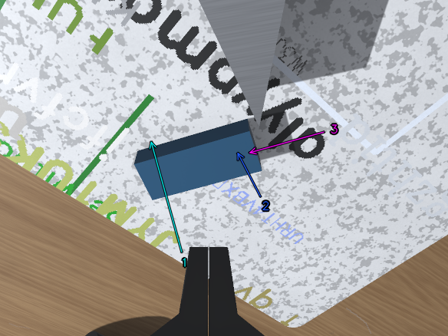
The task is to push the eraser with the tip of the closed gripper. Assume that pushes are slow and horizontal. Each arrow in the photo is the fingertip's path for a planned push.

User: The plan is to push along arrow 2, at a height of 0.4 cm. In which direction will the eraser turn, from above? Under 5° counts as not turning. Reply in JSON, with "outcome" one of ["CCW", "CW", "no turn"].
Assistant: {"outcome": "CCW"}
